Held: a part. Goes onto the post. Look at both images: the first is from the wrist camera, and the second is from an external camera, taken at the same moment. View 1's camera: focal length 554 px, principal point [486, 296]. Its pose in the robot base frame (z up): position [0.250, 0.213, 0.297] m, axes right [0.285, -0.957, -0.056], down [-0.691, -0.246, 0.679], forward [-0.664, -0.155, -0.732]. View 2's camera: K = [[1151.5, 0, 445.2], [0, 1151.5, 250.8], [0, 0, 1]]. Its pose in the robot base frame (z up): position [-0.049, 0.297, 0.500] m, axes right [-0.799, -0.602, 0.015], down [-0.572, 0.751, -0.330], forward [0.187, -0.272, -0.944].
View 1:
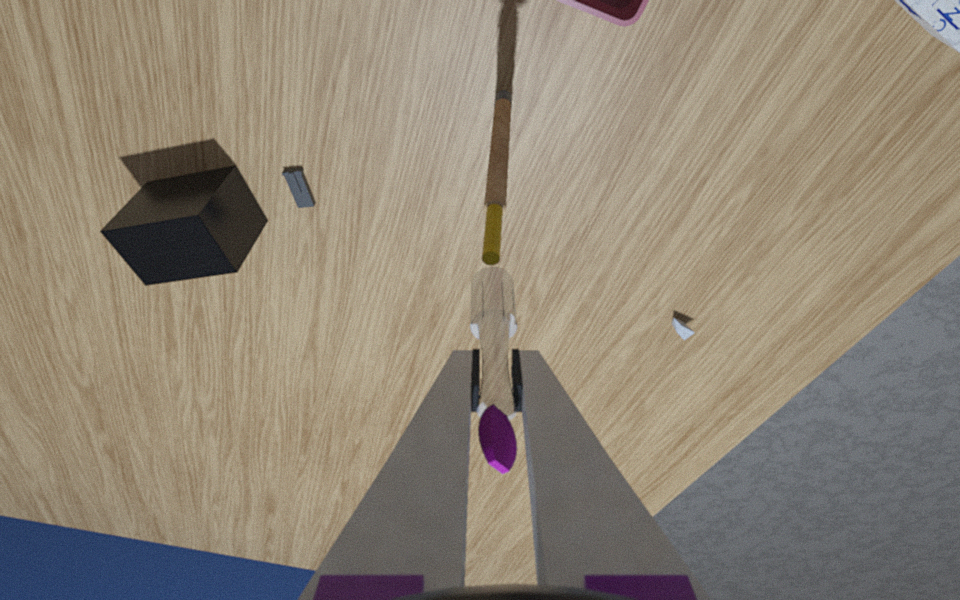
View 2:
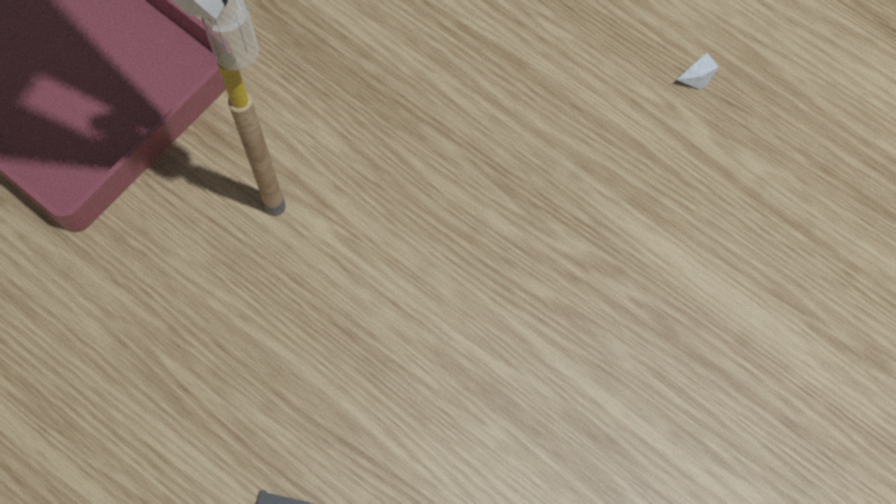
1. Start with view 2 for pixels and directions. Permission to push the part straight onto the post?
Not yet. Tilt the part's rear end 5 deg to the near side, pivoting on its leading end. Shift the part 4.4 mm left and 2.4 mm to the far side. Then slide it straight on.

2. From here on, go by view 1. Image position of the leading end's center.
[492, 283]

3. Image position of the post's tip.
[490, 258]

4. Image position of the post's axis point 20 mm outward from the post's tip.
[487, 295]

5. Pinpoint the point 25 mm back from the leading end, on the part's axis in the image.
[494, 331]

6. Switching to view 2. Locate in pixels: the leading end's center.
[236, 51]

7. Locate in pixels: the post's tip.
[226, 61]

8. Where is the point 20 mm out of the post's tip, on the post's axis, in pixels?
[216, 32]

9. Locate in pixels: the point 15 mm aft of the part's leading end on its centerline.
[228, 26]

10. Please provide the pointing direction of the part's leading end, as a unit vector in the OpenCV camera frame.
[0.01, 0.41, 0.91]

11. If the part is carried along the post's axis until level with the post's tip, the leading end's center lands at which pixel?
[240, 63]

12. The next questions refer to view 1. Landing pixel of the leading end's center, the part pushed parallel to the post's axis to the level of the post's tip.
[493, 269]

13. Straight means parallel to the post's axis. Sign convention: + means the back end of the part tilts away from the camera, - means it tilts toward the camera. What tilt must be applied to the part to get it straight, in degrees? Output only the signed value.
+3

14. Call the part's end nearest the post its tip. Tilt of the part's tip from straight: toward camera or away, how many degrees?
Away, 3°
